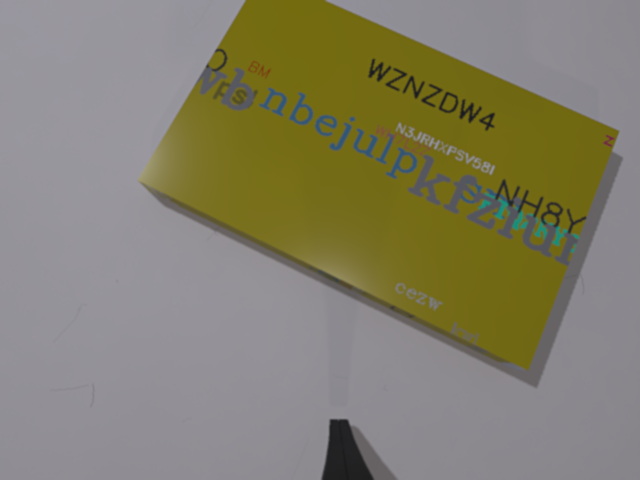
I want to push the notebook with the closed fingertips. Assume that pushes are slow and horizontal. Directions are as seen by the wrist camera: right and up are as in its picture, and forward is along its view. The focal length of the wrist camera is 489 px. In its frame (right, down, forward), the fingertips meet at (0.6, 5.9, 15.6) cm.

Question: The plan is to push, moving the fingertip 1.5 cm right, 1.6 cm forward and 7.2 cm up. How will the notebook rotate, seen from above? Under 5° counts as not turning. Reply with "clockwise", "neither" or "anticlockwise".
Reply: neither
